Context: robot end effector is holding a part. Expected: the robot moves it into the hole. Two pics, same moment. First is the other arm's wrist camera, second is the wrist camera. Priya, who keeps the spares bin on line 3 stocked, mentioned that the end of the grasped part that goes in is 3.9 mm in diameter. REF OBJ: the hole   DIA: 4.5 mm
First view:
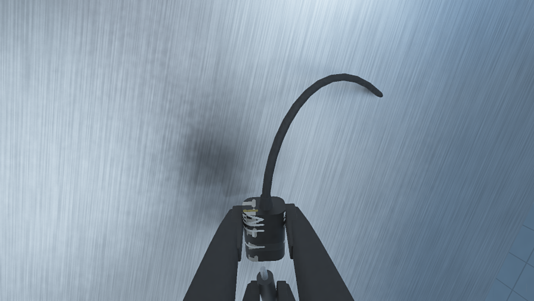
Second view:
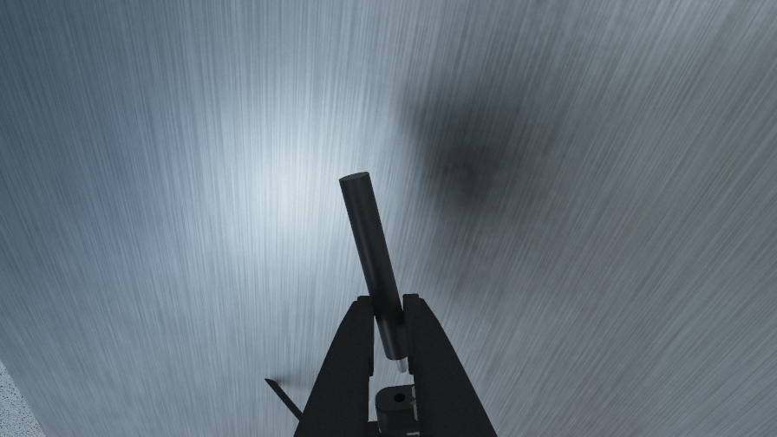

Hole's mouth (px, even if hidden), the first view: [267, 252]
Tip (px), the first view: [262, 268]
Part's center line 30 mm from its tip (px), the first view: [269, 297]
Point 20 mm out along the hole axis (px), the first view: [268, 276]
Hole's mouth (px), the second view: [399, 397]
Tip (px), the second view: [403, 370]
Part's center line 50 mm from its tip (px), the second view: [372, 248]
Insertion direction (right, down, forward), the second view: [0.11, 0.93, 0.34]
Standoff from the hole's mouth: 13.0 mm
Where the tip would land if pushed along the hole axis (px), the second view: [406, 397]
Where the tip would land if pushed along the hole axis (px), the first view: [262, 252]
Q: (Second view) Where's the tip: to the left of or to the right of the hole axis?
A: Right
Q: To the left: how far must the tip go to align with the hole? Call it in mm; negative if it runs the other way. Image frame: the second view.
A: 2.8
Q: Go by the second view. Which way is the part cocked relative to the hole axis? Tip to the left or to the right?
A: Right
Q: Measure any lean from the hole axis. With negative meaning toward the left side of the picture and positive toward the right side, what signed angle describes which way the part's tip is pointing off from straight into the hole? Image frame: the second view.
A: +6°
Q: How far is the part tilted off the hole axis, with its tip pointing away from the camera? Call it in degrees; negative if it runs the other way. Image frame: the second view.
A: -4
